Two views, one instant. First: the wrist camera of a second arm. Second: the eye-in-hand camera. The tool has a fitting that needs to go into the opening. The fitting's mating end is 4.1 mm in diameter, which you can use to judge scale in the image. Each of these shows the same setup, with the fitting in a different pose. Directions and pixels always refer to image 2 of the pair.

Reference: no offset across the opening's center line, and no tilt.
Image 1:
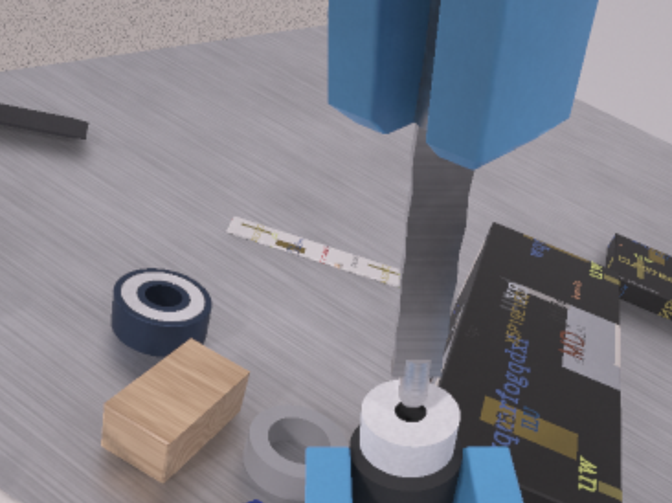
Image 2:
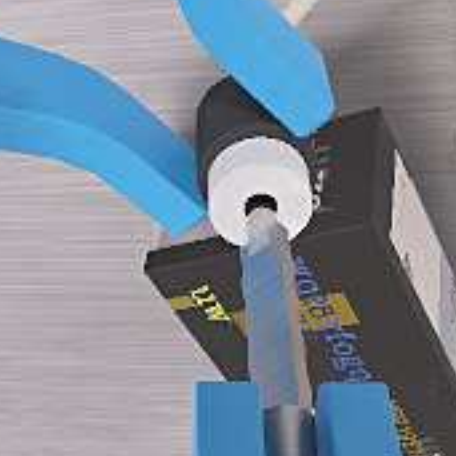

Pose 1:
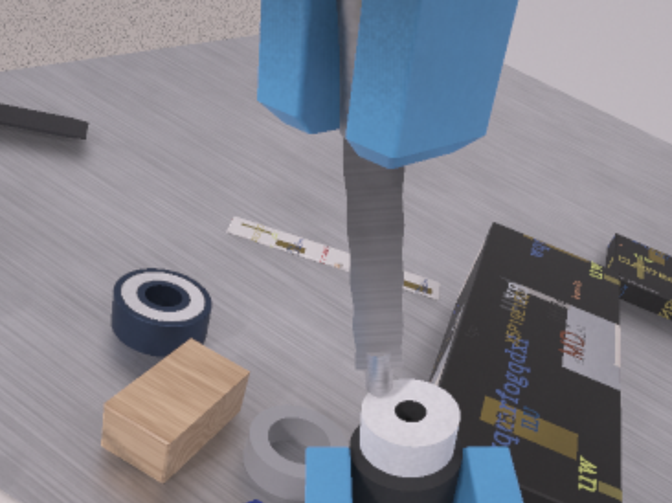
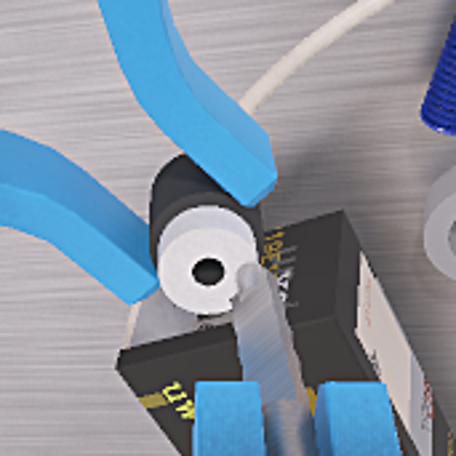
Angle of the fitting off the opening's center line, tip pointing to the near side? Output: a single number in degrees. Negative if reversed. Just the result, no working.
-5
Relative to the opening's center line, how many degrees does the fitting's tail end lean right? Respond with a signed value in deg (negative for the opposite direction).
2

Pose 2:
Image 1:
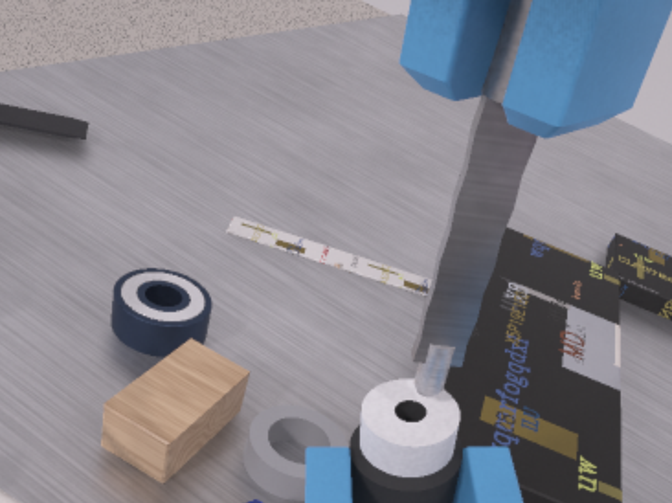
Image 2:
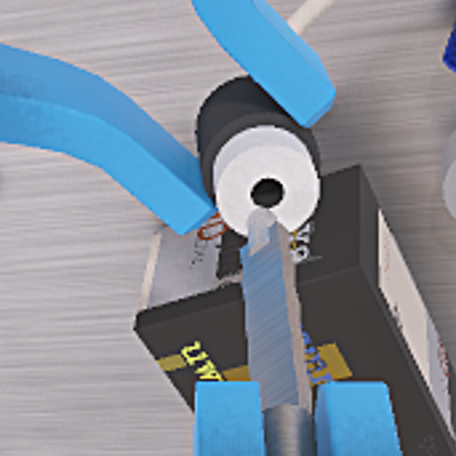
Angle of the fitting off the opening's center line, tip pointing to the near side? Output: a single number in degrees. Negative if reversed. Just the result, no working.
7
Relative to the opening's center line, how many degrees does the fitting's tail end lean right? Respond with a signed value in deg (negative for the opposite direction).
-5
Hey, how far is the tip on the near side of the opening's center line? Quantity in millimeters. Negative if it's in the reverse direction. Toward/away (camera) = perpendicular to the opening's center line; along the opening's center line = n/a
-1.2
